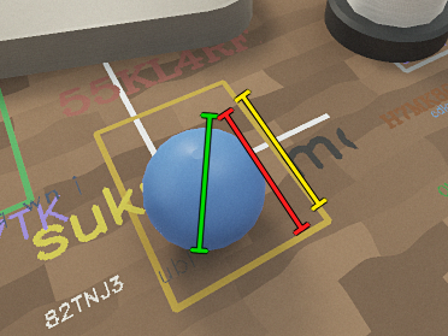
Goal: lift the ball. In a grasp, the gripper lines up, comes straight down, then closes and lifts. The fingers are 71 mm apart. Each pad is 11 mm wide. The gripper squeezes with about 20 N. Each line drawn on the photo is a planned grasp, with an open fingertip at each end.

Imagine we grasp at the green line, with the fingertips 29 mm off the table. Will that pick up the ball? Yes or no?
Yes
